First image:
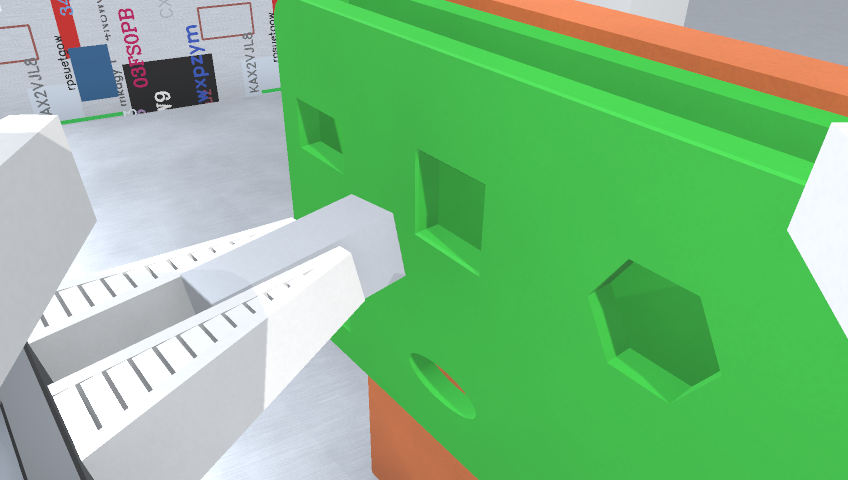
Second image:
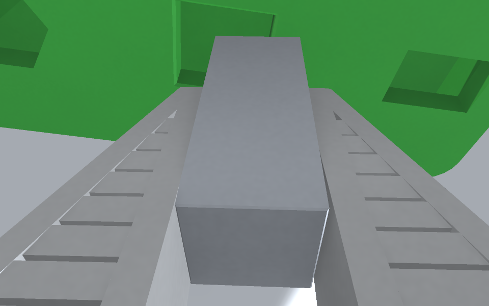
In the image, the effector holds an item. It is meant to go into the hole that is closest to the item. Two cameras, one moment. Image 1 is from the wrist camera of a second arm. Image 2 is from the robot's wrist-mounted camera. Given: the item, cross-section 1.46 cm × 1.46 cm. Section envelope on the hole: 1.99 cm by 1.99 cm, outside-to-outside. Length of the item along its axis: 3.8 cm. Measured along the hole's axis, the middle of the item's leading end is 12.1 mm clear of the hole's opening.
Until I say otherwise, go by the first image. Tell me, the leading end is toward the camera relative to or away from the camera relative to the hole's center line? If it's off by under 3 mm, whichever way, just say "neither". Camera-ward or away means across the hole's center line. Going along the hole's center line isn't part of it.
away
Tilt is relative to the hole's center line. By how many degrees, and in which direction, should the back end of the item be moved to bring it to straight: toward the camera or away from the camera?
3°, toward the camera
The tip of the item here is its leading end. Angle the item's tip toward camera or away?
away
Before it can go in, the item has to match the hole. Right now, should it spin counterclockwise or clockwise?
clockwise
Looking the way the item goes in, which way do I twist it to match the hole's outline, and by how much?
Clockwise, 8°
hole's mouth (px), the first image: (447, 211)
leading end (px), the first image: (379, 234)
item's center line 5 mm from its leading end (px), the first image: (359, 244)
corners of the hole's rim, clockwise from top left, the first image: (417, 151), (483, 186), (477, 273), (416, 233)
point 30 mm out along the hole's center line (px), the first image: (322, 261)
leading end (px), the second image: (256, 73)
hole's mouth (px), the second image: (221, 53)
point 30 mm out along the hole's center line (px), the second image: (204, 155)
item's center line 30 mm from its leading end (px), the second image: (252, 193)
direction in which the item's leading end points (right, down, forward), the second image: [0.04, -0.66, 0.75]
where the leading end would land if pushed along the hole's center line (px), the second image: (258, 39)
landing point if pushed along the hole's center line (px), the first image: (424, 216)
